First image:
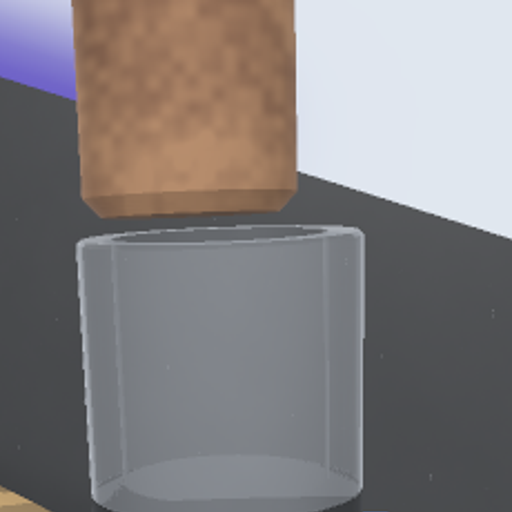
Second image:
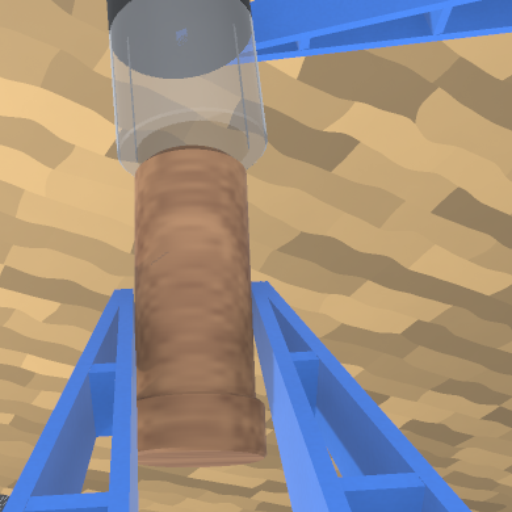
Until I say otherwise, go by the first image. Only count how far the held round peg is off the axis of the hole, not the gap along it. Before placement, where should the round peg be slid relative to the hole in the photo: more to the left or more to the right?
It should be slid more to the right.
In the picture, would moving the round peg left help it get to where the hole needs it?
No
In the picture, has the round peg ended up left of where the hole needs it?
Yes
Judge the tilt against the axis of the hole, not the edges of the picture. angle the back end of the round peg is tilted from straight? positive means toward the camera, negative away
-4.0°
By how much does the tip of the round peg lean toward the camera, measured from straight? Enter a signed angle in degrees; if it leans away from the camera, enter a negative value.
4.0°
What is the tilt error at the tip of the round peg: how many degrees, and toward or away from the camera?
4.0° toward the camera
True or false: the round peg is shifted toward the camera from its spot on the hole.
False
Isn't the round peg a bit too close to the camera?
No
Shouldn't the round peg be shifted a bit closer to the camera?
Yes
